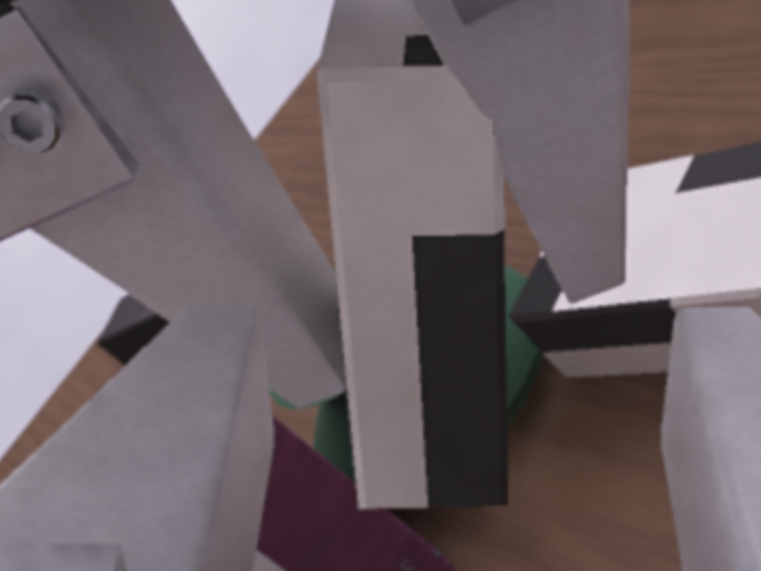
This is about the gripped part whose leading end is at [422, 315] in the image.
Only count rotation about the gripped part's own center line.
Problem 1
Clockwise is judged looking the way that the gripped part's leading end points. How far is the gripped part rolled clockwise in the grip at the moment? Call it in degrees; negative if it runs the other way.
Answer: -24

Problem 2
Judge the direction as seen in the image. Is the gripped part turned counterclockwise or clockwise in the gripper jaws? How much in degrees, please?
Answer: Clockwise, 24 degrees
